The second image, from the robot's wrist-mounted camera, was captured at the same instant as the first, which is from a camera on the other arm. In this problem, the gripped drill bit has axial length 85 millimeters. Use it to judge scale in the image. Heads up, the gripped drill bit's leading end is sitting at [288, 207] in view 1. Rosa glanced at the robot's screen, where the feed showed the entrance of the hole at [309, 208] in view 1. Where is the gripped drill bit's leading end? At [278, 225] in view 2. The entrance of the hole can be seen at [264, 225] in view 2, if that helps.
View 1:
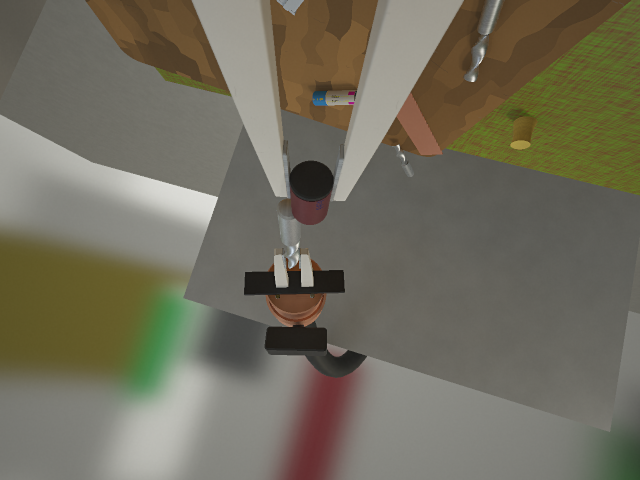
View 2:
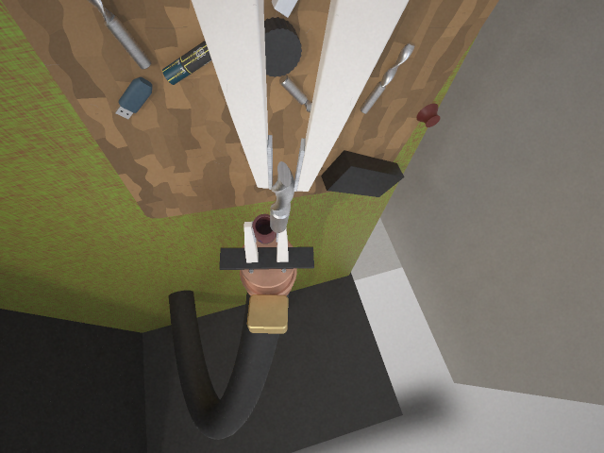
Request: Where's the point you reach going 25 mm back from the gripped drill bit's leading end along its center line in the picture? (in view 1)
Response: [290, 229]

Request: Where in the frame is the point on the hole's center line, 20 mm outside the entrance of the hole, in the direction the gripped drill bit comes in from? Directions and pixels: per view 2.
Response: [263, 217]

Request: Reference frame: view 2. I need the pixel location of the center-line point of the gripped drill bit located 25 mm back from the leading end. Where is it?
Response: [279, 215]

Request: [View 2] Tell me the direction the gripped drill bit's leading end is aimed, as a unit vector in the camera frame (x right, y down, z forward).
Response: [-0.10, 0.23, 0.97]

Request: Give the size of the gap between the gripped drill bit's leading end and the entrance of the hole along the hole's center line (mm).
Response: 0.6

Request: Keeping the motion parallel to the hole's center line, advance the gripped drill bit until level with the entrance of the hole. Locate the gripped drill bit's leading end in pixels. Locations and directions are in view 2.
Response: [278, 225]

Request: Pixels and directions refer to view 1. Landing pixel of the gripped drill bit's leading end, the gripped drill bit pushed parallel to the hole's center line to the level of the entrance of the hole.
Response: [288, 207]

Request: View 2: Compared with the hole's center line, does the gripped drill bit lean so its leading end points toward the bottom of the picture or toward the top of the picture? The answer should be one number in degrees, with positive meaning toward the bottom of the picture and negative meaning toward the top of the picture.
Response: -1

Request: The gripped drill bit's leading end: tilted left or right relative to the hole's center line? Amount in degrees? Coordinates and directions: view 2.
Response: 1 degree left

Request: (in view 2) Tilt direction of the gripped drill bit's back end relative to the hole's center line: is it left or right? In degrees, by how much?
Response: 1 degree right

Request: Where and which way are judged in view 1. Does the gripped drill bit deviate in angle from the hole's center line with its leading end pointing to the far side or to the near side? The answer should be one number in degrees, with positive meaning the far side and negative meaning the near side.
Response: 0
